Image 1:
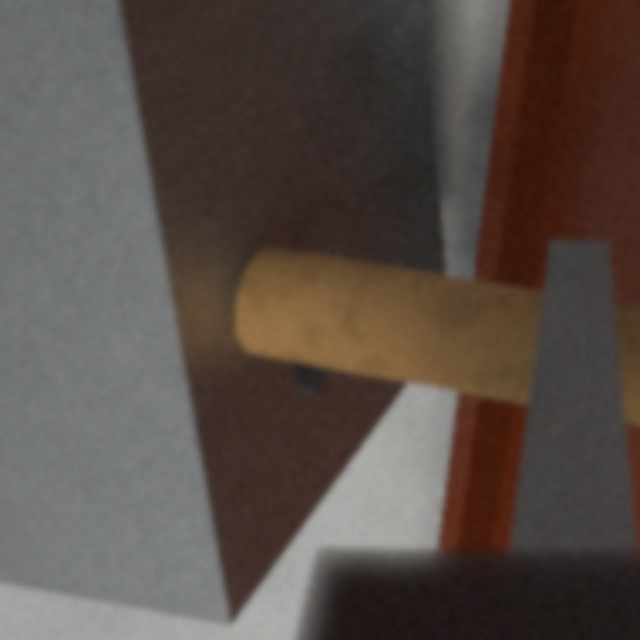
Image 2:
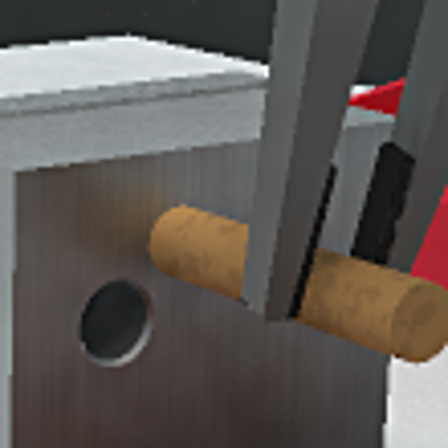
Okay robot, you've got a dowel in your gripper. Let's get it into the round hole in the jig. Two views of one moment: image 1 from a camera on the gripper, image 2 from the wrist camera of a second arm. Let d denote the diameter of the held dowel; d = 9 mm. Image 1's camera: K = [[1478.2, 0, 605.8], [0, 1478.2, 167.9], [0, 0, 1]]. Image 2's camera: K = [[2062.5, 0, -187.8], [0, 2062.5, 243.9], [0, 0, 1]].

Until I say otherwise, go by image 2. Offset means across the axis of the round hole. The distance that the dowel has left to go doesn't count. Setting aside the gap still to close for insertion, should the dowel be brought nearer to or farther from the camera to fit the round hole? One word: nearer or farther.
nearer

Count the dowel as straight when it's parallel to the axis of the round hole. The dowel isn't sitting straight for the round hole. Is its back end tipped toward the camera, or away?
Toward

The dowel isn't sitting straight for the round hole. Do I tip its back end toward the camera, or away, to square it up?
Away

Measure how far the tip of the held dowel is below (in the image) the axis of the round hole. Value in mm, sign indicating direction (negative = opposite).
-12.3

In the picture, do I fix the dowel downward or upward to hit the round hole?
Fix it downward in the picture.

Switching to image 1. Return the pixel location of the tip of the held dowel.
[263, 300]

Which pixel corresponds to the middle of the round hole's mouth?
[322, 334]

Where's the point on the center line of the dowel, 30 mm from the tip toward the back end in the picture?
[607, 360]

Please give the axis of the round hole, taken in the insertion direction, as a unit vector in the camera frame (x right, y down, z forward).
[-0.96, -0.09, 0.26]

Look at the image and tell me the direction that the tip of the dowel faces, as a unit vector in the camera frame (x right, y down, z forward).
[-0.95, -0.13, 0.27]

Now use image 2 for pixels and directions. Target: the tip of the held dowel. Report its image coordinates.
[178, 241]

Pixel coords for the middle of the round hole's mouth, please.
[117, 323]

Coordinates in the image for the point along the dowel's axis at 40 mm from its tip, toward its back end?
[398, 315]

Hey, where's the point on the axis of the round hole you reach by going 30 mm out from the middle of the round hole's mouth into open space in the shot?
[277, 391]

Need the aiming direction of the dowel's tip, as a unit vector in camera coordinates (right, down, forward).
[-0.44, -0.20, 0.87]

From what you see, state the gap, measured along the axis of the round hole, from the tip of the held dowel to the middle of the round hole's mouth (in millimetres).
0.4 mm

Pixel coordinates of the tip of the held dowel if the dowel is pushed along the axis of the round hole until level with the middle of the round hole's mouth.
[177, 240]

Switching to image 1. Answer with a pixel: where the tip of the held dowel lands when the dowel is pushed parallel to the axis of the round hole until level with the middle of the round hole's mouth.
[259, 299]
